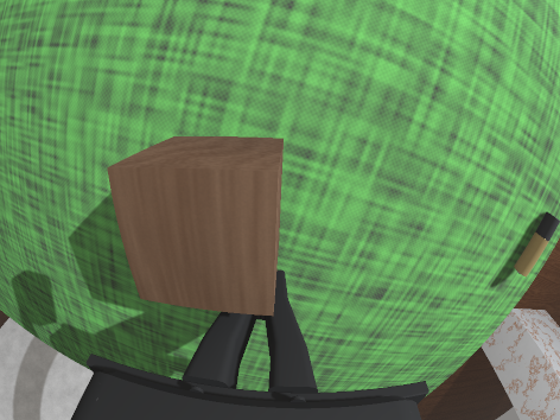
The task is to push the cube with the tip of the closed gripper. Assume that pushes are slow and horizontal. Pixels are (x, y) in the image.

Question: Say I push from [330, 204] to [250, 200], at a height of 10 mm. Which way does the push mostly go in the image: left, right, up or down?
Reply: left

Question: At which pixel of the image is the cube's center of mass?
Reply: [212, 213]

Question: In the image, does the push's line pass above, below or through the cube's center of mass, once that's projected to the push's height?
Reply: Through it

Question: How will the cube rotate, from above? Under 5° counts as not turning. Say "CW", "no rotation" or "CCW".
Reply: no rotation
